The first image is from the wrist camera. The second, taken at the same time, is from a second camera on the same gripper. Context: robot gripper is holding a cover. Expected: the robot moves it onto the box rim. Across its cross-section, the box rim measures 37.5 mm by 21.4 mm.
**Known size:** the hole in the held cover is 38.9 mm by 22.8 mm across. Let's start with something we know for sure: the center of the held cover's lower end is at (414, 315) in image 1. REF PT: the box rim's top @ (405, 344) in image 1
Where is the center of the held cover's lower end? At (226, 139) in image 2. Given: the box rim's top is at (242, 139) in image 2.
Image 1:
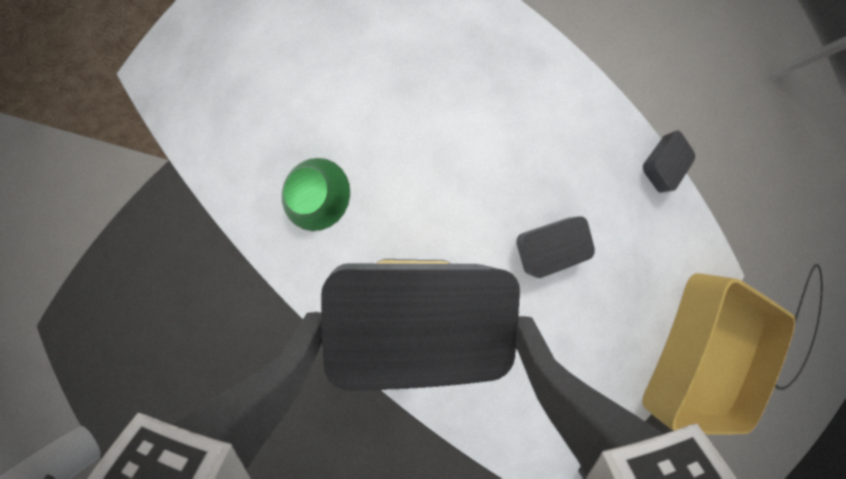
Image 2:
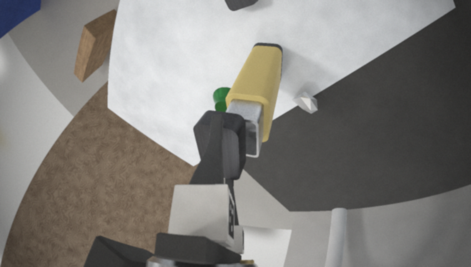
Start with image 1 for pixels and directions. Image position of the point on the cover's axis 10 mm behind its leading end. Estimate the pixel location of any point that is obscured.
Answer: (421, 326)
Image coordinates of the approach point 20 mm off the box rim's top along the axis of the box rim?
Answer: (401, 375)
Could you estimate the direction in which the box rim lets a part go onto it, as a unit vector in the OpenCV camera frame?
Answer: [-0.01, -0.02, 1.00]
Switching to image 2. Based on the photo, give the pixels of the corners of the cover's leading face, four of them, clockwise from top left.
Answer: (203, 108), (245, 114), (246, 165), (212, 158)
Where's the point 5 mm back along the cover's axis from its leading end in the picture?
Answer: (223, 144)
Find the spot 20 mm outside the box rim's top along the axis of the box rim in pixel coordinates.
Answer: (232, 166)
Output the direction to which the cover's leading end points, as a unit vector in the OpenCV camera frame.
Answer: [0.31, -0.62, 0.72]
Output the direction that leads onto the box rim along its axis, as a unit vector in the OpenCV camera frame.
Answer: [0.29, -0.75, 0.60]
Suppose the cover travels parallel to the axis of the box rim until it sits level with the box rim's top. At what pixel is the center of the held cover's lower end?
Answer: (228, 134)
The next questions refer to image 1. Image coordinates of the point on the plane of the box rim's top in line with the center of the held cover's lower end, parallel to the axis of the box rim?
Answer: (414, 311)
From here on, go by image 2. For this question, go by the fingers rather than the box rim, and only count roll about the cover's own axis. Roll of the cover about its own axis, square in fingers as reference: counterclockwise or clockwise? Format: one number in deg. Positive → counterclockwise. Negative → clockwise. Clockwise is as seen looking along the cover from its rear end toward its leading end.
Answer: 0
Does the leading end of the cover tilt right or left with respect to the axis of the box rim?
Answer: Right
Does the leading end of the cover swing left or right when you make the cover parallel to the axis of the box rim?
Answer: Left
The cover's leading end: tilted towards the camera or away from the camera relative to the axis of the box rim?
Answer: Away
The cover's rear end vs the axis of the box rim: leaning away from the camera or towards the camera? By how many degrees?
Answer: 10 degrees towards
